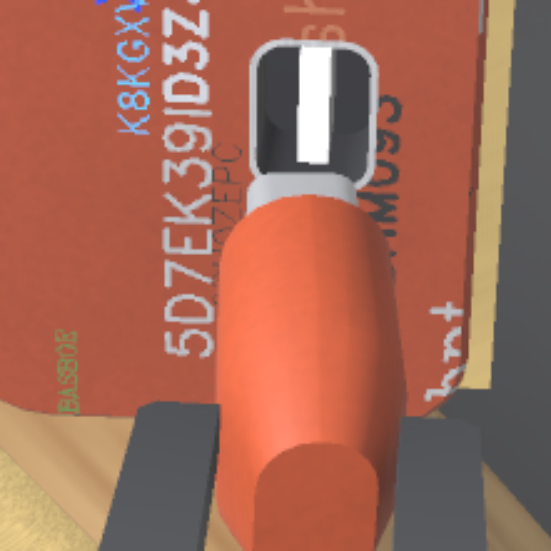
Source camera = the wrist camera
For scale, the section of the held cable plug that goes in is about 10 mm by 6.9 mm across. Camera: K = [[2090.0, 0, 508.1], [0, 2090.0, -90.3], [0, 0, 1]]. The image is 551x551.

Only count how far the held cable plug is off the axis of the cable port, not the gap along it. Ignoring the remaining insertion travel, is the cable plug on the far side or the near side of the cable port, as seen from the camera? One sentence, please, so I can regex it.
It is on the far side.
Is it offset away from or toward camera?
Away
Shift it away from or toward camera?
Toward
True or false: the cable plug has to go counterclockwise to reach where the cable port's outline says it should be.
True.
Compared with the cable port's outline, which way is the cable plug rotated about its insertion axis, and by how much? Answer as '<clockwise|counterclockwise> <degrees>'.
clockwise 2
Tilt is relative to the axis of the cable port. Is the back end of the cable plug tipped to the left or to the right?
right
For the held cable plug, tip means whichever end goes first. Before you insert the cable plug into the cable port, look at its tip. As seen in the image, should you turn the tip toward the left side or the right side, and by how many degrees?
The right side, 7 degrees
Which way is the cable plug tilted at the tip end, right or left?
Left
